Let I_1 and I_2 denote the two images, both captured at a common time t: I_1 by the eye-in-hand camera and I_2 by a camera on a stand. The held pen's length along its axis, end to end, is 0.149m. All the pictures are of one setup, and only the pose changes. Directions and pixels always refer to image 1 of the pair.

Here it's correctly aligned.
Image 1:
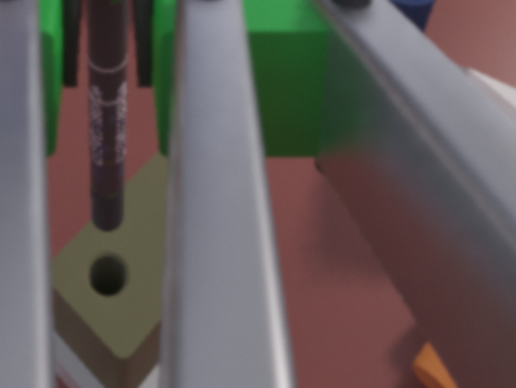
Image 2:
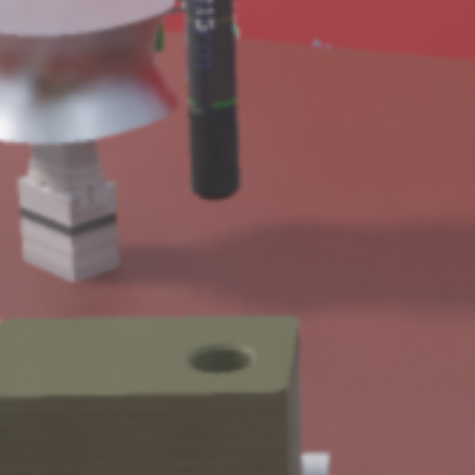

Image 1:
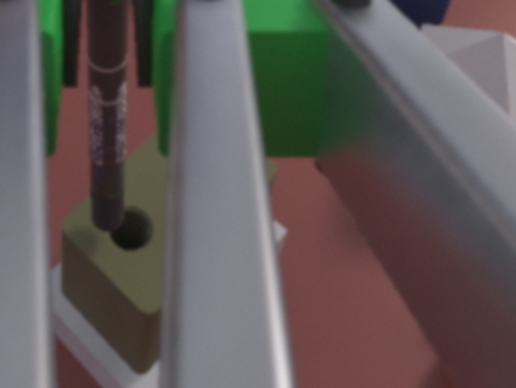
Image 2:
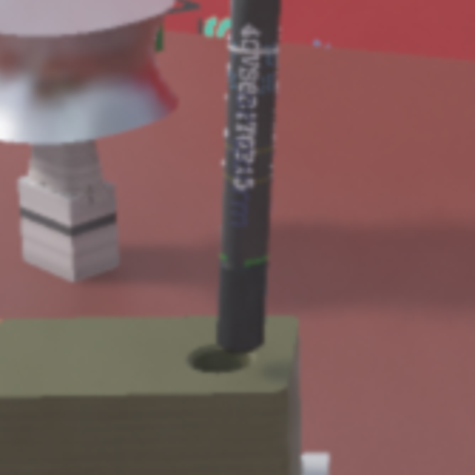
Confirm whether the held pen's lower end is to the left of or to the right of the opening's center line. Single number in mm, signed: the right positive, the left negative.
-5

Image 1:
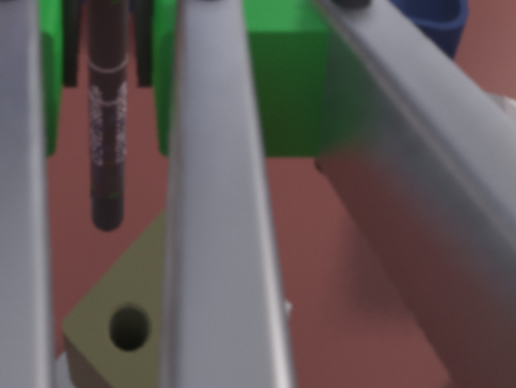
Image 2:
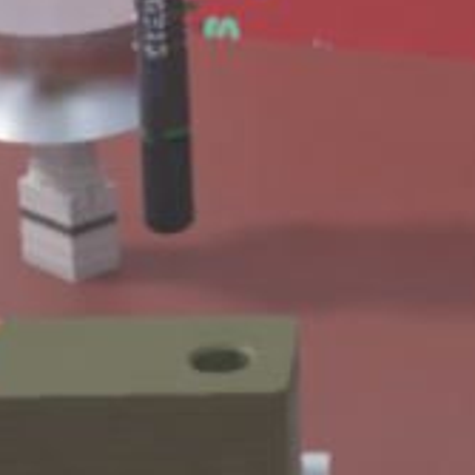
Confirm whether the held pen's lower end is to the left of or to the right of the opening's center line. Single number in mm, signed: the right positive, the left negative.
-3
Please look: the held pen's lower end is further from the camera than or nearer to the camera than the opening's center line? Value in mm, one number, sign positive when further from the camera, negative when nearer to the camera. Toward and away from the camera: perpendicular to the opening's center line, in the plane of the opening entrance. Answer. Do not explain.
12

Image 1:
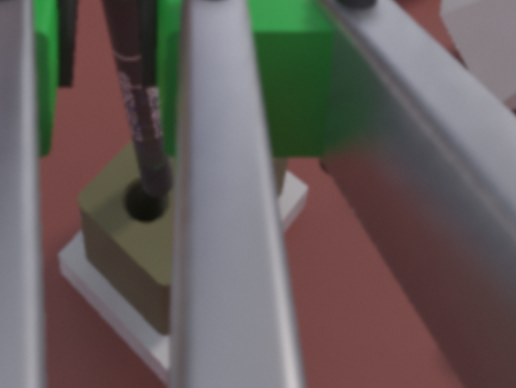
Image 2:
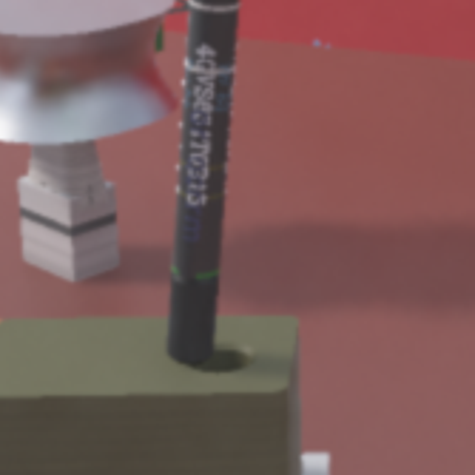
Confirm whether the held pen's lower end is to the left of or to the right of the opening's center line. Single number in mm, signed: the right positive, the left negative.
3
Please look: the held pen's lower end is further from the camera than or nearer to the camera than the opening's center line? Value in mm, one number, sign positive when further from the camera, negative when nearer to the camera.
4

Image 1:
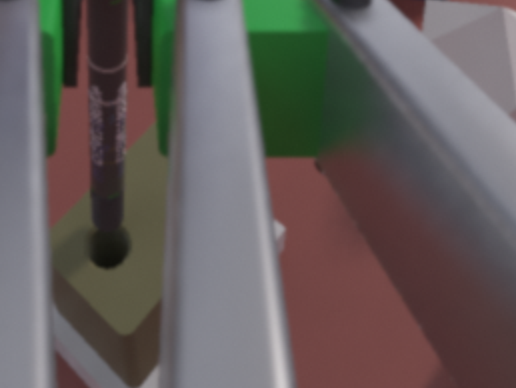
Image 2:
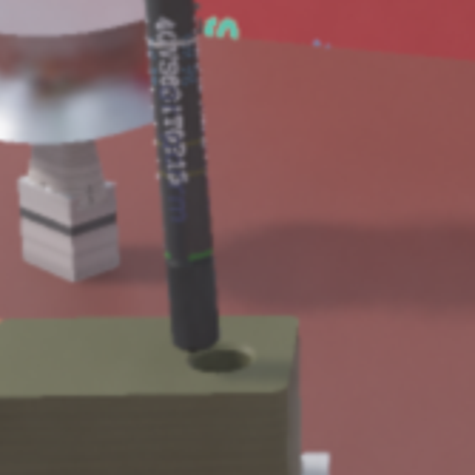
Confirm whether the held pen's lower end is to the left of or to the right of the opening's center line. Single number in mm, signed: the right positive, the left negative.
1
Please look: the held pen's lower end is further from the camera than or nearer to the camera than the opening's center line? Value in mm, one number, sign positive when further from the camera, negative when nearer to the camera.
4
